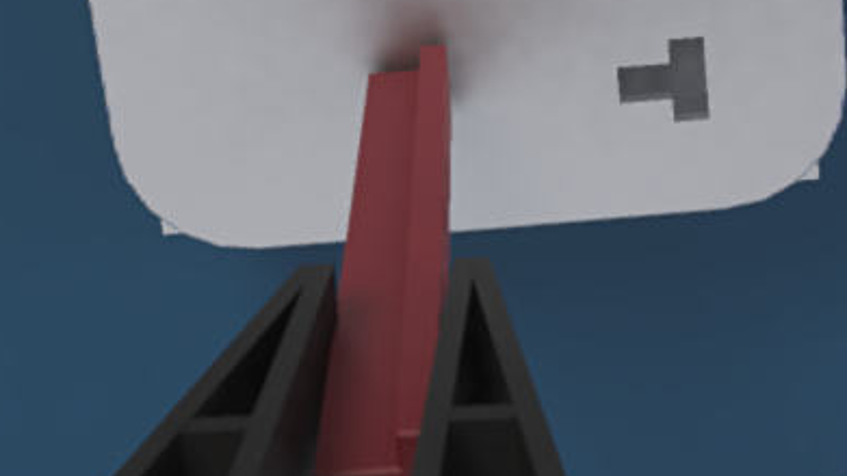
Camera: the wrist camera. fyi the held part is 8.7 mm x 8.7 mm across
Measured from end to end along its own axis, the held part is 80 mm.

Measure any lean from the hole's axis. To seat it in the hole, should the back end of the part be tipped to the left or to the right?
left
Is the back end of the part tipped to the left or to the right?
right
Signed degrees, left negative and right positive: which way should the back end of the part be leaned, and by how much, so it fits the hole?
-2.8°
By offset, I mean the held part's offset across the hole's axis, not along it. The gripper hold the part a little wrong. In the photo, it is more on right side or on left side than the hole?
Left side
